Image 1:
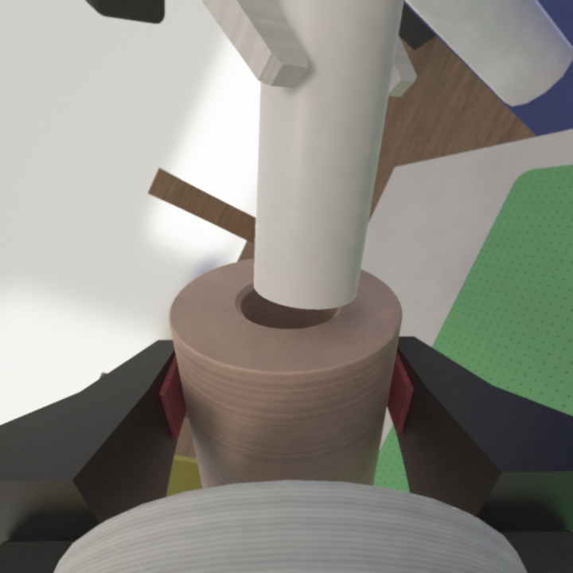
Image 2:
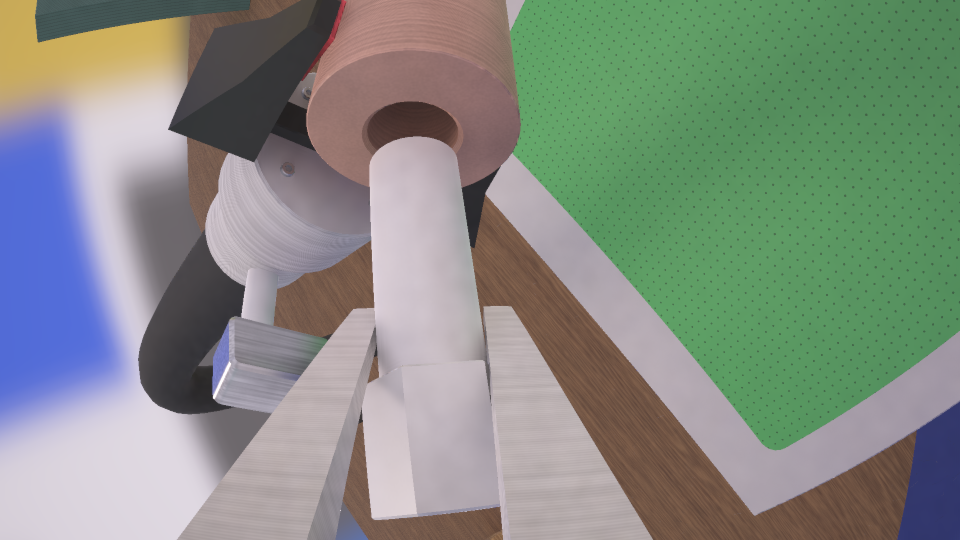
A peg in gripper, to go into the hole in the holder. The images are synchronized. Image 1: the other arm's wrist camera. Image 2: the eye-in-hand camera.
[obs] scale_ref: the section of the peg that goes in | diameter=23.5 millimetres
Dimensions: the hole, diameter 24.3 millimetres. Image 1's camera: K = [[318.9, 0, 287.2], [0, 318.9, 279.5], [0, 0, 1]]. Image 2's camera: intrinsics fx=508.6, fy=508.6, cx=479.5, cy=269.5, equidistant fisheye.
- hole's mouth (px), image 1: x=289, y=298
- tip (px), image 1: x=305, y=286
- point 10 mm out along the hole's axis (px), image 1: x=288, y=261
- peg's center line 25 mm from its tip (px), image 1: x=315, y=171
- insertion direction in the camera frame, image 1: [0.01, 0.90, 0.43]
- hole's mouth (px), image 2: x=412, y=137
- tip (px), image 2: x=413, y=166
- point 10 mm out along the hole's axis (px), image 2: x=410, y=166
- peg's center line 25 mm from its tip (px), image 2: x=420, y=247
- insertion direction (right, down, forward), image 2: [-0.03, -0.89, 0.45]
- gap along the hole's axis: 5.5 mm
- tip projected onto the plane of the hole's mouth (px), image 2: x=414, y=150
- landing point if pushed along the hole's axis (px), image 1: x=304, y=306

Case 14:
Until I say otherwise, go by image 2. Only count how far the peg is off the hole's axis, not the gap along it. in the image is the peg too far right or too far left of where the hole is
too far right

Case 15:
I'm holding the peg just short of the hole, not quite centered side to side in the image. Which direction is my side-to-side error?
Rightward.

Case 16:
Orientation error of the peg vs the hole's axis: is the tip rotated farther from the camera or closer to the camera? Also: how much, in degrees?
1° farther

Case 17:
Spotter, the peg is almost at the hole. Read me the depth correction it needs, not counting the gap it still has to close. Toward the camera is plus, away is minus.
+5.5 mm

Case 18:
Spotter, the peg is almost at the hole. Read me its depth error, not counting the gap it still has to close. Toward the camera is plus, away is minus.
-5.5 mm

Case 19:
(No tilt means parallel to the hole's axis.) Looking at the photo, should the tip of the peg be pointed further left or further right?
It should be pointed further right.

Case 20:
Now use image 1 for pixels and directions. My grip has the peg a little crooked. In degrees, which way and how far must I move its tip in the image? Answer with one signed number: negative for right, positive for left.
-4°
